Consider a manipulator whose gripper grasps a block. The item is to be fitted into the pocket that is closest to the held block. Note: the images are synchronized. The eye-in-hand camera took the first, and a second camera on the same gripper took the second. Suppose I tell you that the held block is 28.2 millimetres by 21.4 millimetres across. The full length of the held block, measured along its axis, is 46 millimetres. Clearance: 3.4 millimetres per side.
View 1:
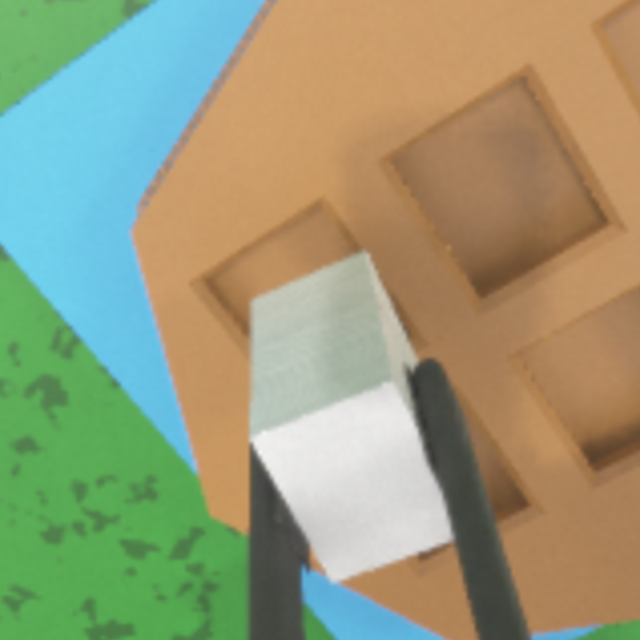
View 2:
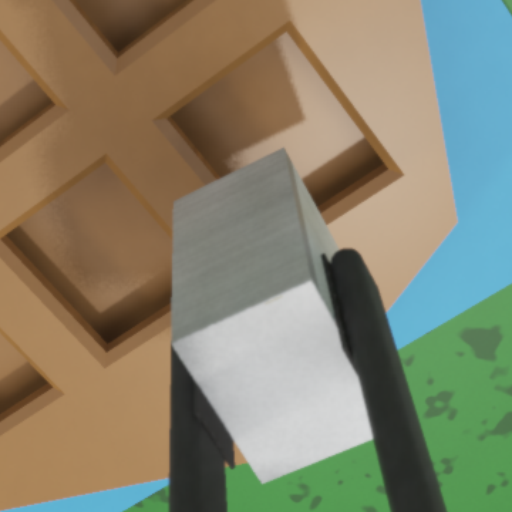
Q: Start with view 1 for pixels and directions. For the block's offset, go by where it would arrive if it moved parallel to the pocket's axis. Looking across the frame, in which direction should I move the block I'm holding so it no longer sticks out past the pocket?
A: To the left.

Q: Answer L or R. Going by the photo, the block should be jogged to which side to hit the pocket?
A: L

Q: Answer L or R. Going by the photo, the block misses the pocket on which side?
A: R

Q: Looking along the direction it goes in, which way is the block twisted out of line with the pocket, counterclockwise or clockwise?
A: It's twisted 9° clockwise out of line.

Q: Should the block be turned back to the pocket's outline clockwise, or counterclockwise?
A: counterclockwise

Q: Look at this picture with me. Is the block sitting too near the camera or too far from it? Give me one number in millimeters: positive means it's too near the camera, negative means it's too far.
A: +6.1 mm

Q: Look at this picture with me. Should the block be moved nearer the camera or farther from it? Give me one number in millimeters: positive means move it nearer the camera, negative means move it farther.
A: -6.1 mm

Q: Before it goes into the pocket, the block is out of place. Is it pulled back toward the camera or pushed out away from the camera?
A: Pulled back
